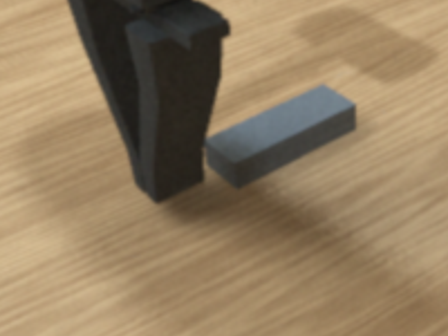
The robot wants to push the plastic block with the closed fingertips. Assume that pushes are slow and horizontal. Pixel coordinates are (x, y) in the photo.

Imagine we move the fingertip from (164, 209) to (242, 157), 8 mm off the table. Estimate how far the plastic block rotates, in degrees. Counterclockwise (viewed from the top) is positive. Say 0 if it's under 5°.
0
